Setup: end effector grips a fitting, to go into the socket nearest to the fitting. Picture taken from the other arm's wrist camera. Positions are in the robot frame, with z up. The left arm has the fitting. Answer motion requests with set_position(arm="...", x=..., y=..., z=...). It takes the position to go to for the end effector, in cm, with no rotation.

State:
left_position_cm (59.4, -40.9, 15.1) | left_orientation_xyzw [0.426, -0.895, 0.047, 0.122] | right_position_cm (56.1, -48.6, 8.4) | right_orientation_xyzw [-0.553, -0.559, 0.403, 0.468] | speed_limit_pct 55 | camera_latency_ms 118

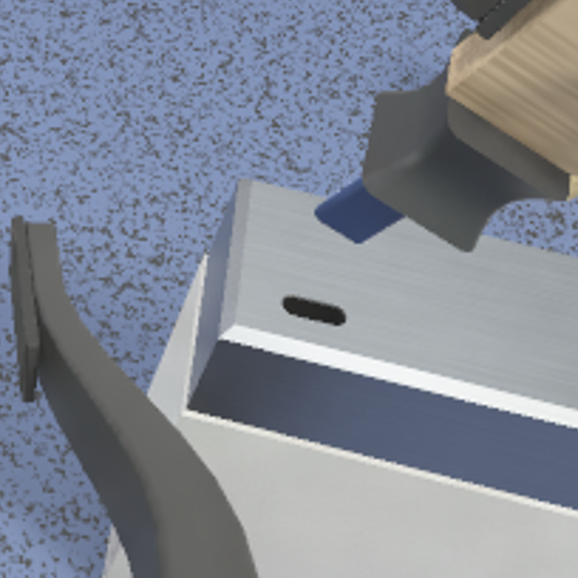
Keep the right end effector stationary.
set_position(arm="right", x=56.1, y=-48.6, z=8.4)
